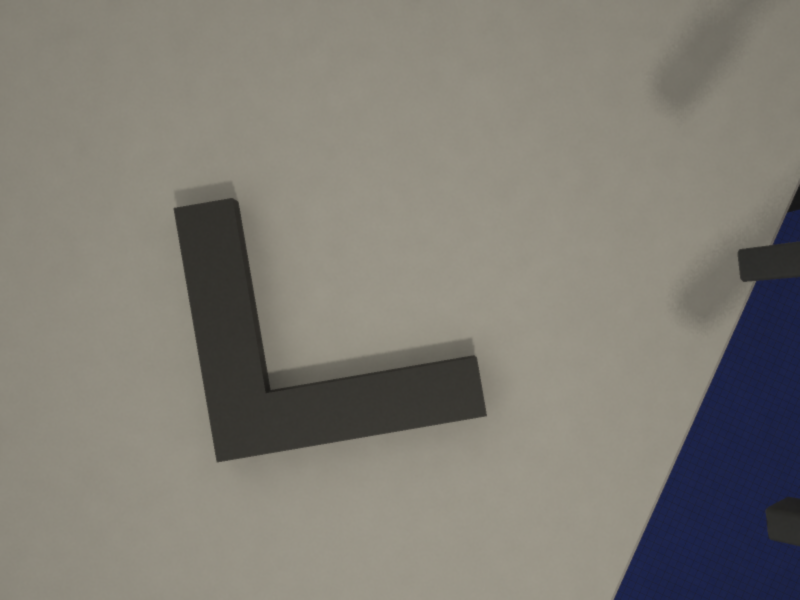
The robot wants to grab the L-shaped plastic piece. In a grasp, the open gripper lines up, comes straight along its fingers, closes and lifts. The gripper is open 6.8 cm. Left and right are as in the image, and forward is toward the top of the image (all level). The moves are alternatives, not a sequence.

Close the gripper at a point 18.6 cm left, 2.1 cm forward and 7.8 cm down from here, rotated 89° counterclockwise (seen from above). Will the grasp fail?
No

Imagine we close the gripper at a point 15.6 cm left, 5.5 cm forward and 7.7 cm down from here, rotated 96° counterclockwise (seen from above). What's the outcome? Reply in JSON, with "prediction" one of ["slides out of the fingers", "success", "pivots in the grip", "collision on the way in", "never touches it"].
{"prediction": "collision on the way in"}

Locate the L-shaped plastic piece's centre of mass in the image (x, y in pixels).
[295, 362]

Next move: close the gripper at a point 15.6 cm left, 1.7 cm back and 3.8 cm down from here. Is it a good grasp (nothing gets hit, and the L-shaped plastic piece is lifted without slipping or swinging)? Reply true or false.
false

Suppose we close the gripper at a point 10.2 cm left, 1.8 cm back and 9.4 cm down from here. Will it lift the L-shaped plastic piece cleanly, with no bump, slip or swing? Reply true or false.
false

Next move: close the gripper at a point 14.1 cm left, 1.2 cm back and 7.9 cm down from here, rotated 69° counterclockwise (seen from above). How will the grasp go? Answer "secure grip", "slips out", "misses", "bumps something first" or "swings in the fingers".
bumps something first

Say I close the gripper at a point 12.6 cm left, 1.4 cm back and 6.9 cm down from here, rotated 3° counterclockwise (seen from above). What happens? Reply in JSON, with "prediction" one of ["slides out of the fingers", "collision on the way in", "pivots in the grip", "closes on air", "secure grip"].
{"prediction": "closes on air"}

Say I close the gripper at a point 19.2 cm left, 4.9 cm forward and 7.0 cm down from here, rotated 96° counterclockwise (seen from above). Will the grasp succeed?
No

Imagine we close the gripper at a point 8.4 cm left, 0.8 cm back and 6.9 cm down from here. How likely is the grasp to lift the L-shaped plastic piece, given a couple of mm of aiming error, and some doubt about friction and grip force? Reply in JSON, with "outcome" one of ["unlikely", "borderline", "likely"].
{"outcome": "unlikely"}

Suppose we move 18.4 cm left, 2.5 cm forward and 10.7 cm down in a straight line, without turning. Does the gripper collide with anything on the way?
Yes.
